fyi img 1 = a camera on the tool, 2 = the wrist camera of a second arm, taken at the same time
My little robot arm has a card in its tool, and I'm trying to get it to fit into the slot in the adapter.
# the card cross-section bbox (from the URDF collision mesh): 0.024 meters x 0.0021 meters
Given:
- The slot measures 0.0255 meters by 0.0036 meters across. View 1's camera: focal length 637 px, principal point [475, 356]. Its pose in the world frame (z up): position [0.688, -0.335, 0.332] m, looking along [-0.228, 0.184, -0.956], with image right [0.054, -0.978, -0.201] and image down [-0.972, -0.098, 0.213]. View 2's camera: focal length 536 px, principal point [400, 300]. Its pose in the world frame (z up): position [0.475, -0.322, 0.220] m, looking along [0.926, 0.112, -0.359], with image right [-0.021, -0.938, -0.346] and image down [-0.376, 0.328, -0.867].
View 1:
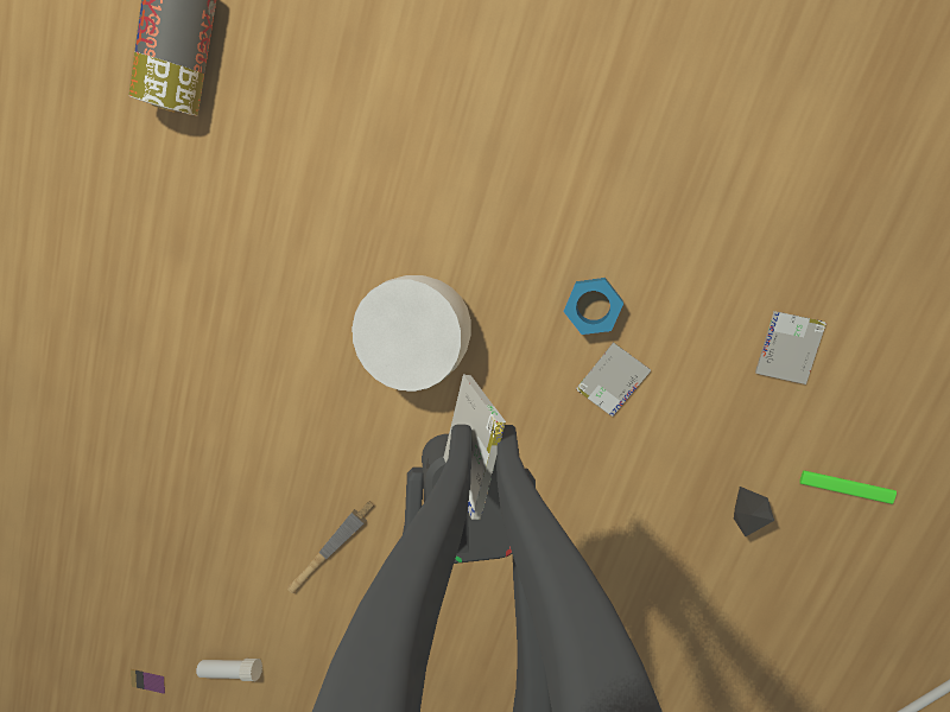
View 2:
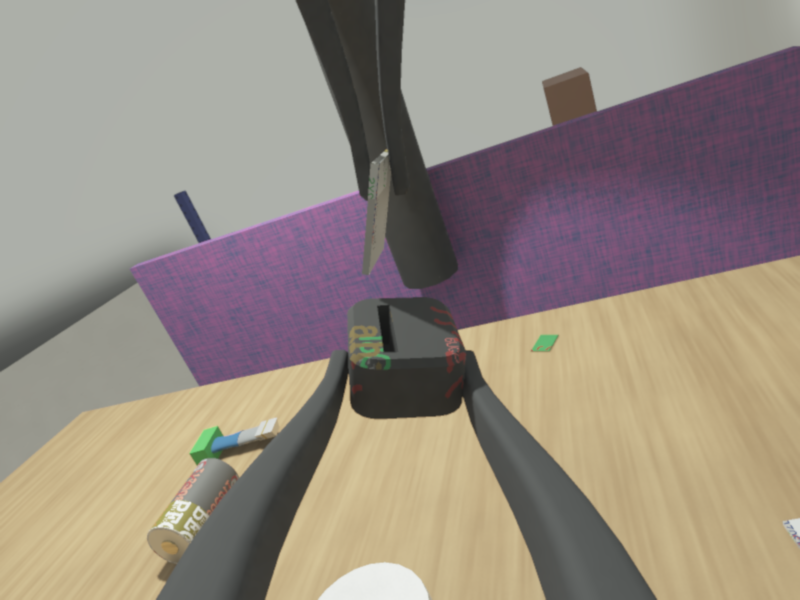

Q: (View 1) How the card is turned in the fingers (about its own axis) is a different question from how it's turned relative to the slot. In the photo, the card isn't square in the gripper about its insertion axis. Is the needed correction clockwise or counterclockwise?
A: Counterclockwise
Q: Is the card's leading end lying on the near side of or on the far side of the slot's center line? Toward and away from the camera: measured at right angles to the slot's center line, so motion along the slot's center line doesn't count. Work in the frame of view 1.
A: near side
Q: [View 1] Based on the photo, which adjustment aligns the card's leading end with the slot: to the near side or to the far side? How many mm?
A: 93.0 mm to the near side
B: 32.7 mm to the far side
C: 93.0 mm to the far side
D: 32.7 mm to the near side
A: B
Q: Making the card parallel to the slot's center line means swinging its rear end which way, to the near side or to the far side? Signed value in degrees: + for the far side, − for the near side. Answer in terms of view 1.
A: -1.3
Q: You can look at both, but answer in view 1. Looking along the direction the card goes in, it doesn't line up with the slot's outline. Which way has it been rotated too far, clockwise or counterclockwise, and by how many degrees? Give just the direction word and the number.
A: clockwise 14.5
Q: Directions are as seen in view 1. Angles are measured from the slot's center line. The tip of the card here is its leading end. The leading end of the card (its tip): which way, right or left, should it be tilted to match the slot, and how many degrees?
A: Right, 4.8°
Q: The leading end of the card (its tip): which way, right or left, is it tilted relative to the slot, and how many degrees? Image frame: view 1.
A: Left, 4.8°
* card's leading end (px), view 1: [456, 416]
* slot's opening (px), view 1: [462, 515]
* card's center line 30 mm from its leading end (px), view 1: [486, 467]
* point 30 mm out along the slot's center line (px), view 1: [479, 579]
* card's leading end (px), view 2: [373, 260]
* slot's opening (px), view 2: [386, 326]
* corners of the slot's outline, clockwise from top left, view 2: [376, 305], [389, 304], [398, 352], [383, 352]
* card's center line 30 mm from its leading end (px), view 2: [382, 163]
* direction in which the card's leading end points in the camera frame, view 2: [-0.10, 0.90, 0.43]
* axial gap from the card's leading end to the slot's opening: 5.2 mm
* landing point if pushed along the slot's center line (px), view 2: [373, 276]
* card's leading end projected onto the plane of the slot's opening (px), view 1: [454, 409]
